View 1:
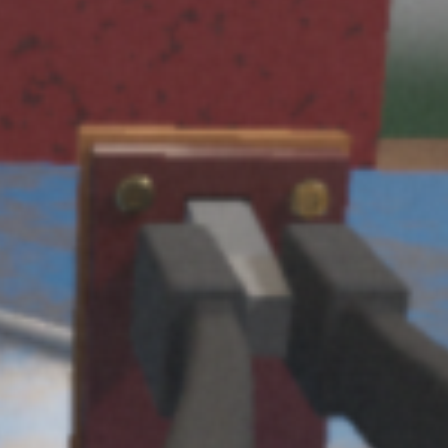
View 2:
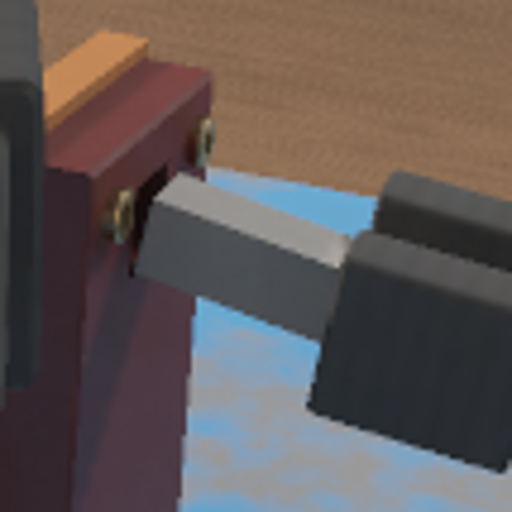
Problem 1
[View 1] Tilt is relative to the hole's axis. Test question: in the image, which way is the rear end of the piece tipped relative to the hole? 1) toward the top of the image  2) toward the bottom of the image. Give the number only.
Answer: 2
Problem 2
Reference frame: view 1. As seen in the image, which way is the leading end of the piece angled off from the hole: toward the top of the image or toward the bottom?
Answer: top
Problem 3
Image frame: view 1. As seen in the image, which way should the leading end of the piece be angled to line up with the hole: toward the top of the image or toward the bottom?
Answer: bottom
